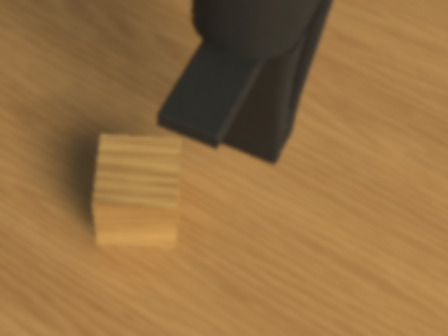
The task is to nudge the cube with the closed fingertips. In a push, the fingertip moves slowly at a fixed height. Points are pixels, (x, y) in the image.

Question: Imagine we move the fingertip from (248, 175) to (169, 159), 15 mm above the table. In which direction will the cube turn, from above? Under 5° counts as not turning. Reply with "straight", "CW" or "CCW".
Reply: CCW
